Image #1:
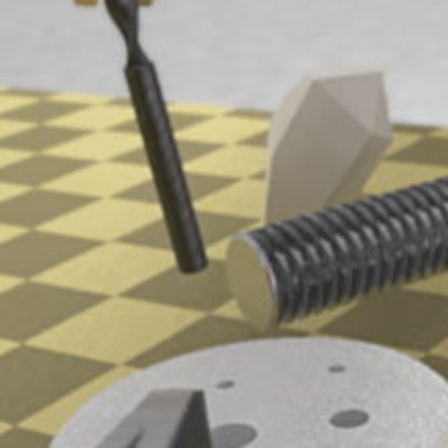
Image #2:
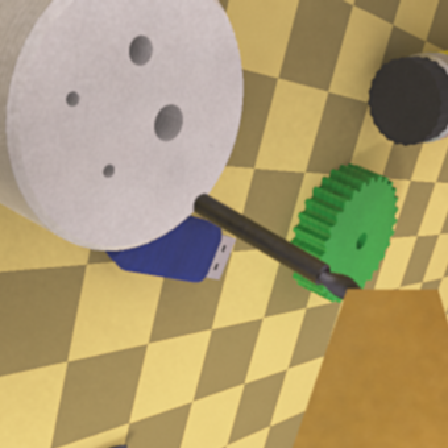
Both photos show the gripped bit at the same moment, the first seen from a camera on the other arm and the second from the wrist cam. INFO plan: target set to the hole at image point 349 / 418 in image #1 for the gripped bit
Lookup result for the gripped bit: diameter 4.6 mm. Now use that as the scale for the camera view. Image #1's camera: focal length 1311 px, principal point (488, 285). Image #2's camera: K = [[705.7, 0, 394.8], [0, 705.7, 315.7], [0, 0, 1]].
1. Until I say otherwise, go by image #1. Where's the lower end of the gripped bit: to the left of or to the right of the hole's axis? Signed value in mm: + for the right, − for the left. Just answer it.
-19.8
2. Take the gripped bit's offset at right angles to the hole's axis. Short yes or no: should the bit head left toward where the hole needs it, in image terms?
No
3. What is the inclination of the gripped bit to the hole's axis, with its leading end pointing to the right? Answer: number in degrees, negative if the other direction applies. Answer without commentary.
6
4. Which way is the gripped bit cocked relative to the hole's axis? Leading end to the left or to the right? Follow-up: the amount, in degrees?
right, 6°
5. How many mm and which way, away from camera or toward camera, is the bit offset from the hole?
13.7 mm away from the camera.
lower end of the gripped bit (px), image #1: (194, 269)
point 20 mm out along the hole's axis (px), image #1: (336, 294)
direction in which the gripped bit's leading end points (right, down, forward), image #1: [0.16, 0.91, 0.38]
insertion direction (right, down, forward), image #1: [0.06, 0.92, 0.38]
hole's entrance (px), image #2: (140, 50)
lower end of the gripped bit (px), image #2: (199, 202)
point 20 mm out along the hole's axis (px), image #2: (215, 79)
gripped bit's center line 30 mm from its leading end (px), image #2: (318, 272)
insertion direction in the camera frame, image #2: [-0.83, -0.41, 0.37]
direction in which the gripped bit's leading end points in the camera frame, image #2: [-0.83, -0.49, 0.28]
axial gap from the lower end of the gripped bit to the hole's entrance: 21.3 mm
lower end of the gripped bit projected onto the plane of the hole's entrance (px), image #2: (125, 166)
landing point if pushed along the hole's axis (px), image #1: (213, 397)
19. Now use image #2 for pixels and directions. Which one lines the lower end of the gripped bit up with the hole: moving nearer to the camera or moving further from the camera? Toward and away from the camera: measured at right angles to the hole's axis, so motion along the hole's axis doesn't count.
nearer
